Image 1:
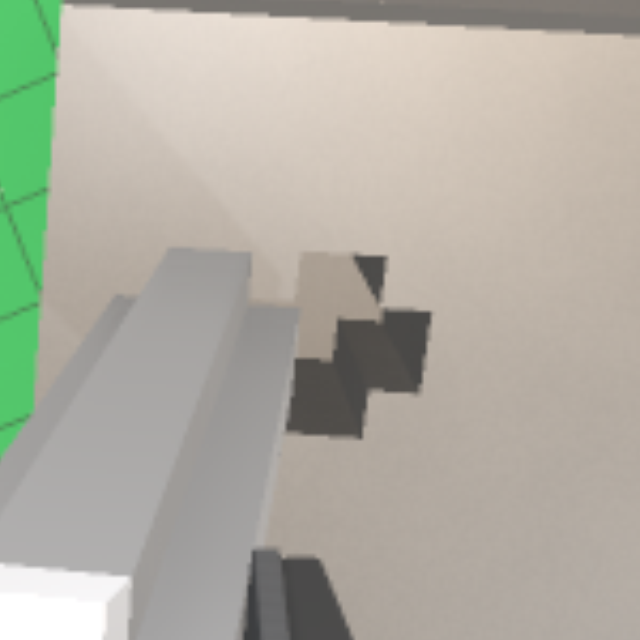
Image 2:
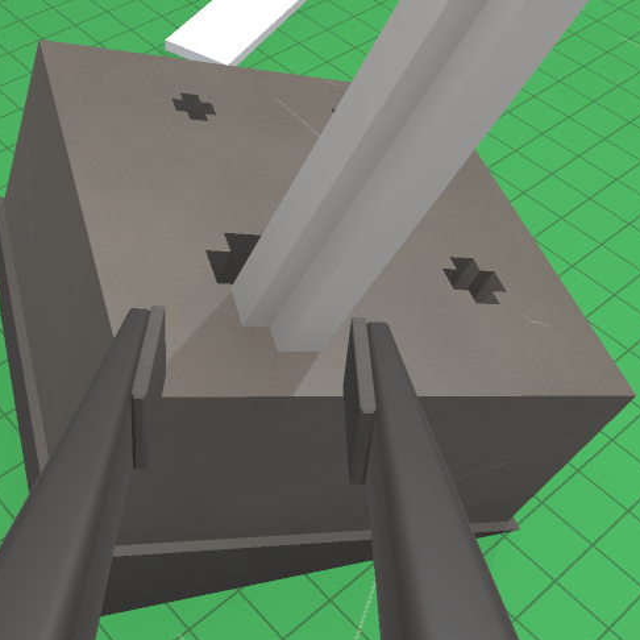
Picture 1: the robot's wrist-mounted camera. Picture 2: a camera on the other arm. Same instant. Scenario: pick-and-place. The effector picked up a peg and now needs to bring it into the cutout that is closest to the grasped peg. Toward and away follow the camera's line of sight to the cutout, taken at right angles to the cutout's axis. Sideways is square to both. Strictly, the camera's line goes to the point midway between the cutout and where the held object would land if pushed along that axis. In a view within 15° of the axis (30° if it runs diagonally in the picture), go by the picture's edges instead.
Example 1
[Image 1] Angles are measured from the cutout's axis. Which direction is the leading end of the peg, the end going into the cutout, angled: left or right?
right
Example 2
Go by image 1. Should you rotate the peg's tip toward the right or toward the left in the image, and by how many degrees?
Toward the left, 6°
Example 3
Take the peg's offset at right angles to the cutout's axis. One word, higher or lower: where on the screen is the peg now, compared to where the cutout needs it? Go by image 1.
higher
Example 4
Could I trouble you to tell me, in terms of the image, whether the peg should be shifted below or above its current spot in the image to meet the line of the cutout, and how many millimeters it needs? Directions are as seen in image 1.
Below, 1 mm
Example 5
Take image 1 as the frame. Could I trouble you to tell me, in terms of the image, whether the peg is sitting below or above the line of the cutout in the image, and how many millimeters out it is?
Above, 1 mm
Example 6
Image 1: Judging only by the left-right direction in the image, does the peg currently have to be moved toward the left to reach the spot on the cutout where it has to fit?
No
